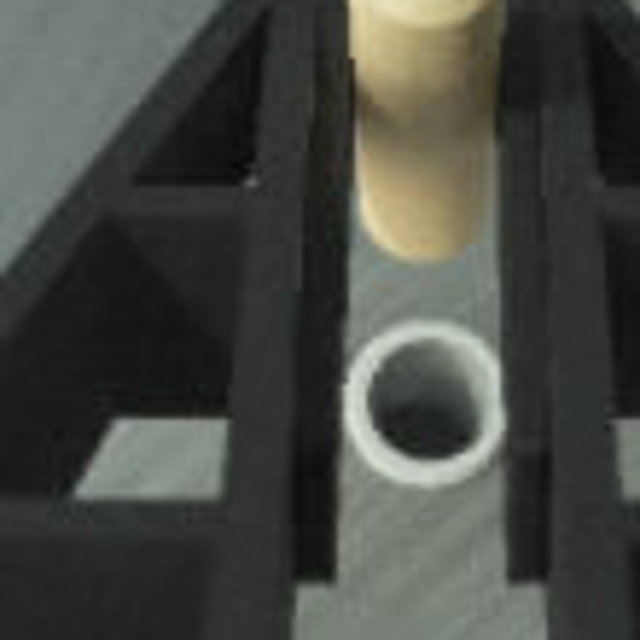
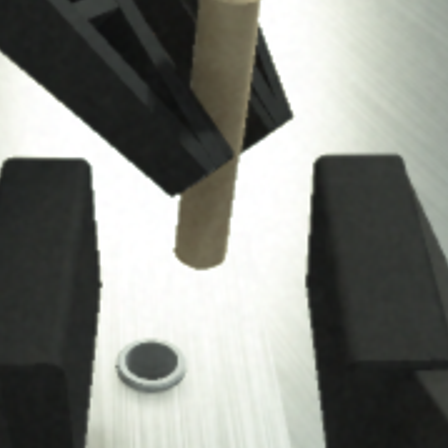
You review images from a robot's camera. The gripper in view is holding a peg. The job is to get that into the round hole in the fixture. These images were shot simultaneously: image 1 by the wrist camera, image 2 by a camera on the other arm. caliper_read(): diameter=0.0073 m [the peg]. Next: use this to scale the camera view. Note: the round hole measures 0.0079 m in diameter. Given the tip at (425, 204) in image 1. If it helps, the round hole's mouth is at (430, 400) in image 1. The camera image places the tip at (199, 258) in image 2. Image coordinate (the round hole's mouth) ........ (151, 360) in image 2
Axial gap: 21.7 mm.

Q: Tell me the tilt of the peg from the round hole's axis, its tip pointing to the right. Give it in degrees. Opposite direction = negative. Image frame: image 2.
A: -2

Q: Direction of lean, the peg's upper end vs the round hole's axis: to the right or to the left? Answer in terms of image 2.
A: right

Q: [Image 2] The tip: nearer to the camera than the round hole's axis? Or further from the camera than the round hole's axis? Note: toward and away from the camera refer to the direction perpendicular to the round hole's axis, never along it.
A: nearer

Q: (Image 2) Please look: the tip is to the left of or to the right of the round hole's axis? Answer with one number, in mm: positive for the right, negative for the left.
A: 5.9

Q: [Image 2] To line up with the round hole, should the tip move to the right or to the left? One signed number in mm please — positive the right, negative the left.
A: -5.9

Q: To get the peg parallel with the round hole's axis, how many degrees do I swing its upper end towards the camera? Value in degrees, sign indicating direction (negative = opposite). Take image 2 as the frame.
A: 2

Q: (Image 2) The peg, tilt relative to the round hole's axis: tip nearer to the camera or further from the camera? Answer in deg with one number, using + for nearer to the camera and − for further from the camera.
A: 2
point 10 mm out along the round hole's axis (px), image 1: (440, 361)
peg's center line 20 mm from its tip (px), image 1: (426, 88)
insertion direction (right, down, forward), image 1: [-0.14, 0.36, 0.92]
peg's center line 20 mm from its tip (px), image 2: (214, 131)
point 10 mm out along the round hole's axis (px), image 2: (153, 310)
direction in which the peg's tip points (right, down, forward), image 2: [-0.10, 0.85, 0.52]
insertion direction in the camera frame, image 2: [-0.06, 0.83, 0.56]
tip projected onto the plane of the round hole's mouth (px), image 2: (191, 373)
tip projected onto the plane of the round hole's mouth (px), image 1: (403, 304)

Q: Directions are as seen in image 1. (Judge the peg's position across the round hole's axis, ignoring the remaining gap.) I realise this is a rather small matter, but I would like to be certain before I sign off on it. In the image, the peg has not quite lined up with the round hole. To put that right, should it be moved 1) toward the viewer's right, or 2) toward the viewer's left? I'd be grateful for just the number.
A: 1
